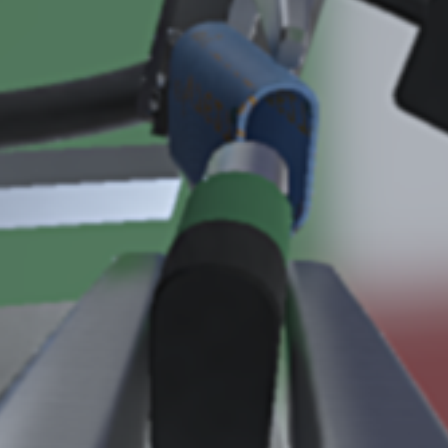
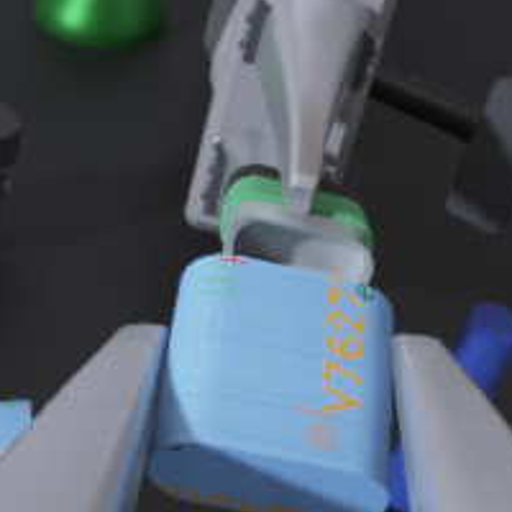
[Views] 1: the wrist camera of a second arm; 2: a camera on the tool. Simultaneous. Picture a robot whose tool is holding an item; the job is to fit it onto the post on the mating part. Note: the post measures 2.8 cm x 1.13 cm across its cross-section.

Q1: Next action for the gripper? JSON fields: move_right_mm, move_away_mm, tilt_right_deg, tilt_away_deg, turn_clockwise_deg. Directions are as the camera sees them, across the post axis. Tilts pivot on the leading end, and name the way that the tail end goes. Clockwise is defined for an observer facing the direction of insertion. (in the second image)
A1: {"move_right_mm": 2.4, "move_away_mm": 3.7, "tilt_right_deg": 7, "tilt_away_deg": -29, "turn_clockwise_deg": 0}
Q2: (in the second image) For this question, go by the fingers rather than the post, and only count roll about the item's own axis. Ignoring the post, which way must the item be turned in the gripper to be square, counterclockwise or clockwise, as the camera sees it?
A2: It must be turned counterclockwise in the gripper.
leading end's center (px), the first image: [275, 167]
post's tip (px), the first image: [243, 232]
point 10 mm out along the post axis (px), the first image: [249, 202]
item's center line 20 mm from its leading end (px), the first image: [230, 123]
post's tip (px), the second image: [298, 257]
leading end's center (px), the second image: [286, 301]
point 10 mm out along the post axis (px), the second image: [300, 275]
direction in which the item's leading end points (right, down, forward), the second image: [0.08, -0.81, 0.58]
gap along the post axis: 32.5 mm
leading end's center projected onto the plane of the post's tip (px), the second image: [284, 239]
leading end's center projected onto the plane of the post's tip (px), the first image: [261, 255]
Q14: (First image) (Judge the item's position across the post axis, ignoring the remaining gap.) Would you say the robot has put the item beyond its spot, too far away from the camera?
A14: Yes
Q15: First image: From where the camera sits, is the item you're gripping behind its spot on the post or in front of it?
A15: Behind
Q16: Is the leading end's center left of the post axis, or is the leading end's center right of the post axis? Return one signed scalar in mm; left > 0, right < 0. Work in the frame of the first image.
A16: -3.1
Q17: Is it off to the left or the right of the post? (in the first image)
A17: right
